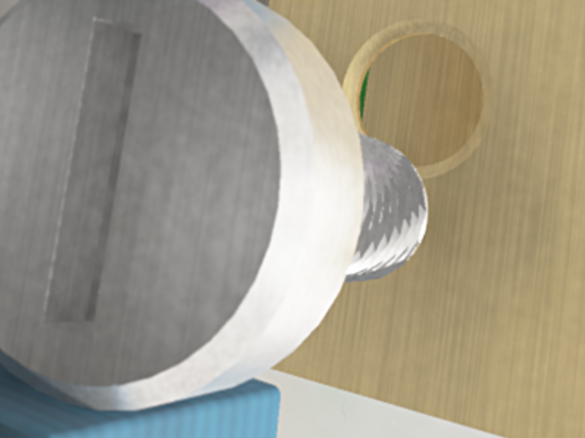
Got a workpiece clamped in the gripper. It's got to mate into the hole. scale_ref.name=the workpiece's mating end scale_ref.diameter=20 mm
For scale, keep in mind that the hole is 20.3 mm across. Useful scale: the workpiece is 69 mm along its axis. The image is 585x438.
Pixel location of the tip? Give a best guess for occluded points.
[360, 207]

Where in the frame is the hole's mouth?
[414, 97]

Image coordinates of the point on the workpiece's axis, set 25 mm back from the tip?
[292, 198]

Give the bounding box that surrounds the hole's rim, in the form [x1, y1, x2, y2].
[352, 31, 480, 165]

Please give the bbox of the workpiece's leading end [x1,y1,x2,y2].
[298, 141, 425, 274]

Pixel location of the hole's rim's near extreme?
[478, 111]

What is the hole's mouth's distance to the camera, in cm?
16.7 cm

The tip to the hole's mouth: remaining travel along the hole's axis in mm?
12.7 mm

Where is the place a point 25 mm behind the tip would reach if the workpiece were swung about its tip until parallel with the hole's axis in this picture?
[266, 192]

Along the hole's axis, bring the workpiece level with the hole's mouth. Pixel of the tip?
[398, 213]

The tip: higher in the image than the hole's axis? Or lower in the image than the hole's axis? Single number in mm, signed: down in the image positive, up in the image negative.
17.1

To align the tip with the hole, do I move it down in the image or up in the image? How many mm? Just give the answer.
17.1 mm up

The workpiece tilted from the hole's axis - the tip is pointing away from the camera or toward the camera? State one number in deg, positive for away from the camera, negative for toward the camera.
8
